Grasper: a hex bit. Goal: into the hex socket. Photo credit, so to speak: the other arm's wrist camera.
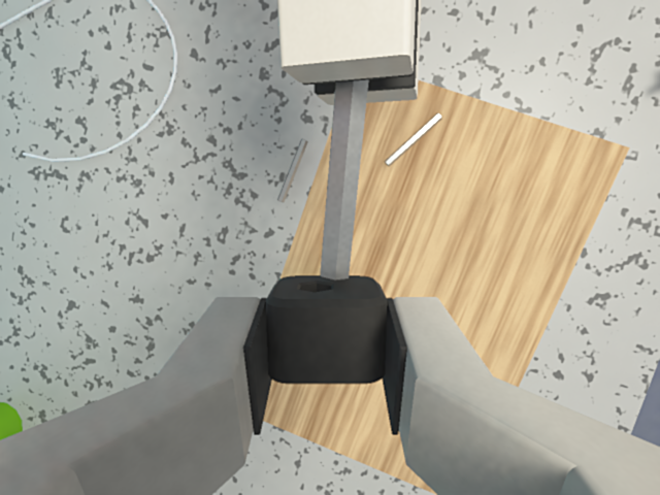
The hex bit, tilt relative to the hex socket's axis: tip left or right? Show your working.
Tip at (333, 276)
30 mm back along its center line: (348, 121)
If it were straight, that would be at (334, 121)
The difference has a component of 13.7 px right
At about 5.37 px/mm, that's 13.7 / 5.37 = 2.6 mm
Its tail end leans asin(2.6 / 30) = 5° that way, so its tip points left
So: Left

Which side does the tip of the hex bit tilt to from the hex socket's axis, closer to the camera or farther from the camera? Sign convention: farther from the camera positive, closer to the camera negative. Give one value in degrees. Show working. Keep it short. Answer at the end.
Tip at (333, 276)
30 mm back along its center line: (348, 121)
If it were straight, that would be at (334, 121)
The difference has a component of 1.4 px closer to the camera
At about 0.99 px/mm, that's 1.4 / 0.99 = 1.4 mm
Its tail end leans asin(1.4 / 30) = 3° that way, so its tip points farther from the camera
So: 3
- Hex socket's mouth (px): (315, 286)
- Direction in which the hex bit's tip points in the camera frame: [-0.09, 0.97, 0.22]
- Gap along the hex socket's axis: 1.9 mm
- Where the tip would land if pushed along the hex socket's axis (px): (333, 285)
